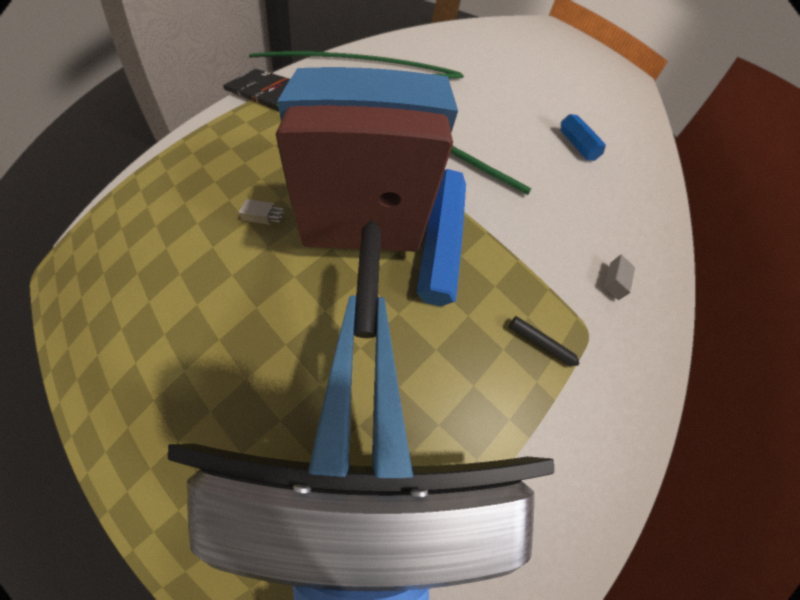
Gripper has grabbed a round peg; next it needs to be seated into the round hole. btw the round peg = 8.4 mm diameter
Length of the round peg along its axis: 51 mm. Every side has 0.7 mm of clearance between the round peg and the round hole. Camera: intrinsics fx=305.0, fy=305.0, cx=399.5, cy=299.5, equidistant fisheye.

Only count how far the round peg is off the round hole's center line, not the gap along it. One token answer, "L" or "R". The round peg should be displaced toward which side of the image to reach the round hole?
R

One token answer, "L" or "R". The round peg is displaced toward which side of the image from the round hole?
L

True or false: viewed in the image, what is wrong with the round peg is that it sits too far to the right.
False

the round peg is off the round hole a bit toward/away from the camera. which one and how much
away, 6.2 mm

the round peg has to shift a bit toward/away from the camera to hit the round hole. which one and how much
toward, 6.2 mm

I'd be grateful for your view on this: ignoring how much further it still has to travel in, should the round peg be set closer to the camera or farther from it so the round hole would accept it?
closer
